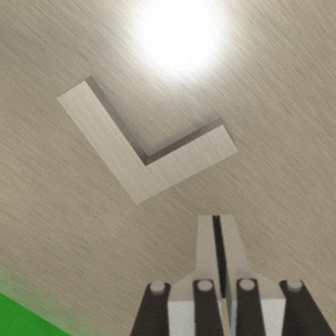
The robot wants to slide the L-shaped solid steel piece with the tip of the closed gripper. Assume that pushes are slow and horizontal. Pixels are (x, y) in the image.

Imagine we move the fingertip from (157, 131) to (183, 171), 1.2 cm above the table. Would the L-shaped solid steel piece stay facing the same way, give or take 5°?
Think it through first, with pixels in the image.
In the image, it goes mostly down.
The center of mass is at (145, 147).
The push's line passes right of the center of mass.
Pushing down, right of the center of mass, turns it clockwise.
Answer: No.
